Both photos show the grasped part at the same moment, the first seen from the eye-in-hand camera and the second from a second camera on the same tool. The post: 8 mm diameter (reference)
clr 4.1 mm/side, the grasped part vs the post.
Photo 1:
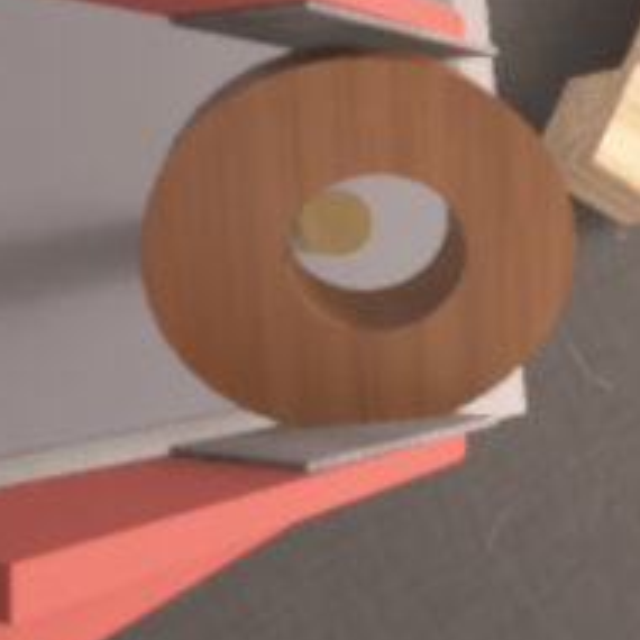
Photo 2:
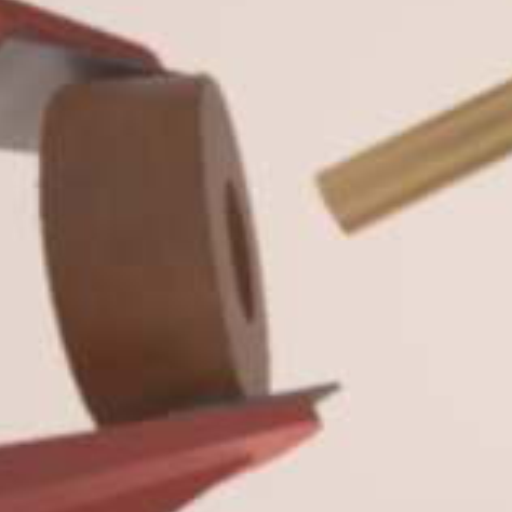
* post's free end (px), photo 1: (338, 222)
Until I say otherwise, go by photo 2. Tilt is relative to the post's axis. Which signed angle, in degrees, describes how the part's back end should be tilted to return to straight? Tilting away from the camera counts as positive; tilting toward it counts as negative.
+7.7°
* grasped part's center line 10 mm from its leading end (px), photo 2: (141, 263)
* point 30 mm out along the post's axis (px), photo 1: (443, 219)
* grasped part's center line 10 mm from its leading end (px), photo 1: (376, 245)
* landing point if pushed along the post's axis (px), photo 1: (334, 220)
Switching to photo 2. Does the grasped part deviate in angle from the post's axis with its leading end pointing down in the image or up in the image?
down
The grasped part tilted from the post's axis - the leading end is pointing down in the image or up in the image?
down
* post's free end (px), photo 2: (332, 205)
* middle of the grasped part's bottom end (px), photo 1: (368, 219)
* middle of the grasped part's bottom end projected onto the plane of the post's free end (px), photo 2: (332, 206)
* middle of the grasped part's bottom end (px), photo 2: (240, 251)
